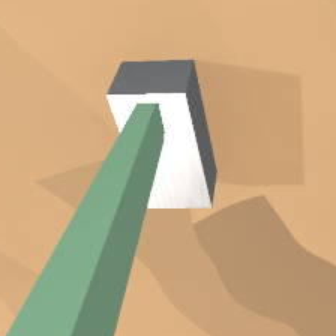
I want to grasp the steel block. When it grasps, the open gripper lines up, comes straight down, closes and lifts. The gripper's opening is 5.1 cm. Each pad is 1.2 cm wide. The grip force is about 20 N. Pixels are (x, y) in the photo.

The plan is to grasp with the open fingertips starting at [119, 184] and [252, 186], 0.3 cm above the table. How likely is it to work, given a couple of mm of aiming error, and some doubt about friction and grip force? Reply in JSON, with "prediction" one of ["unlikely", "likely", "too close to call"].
{"prediction": "too close to call"}
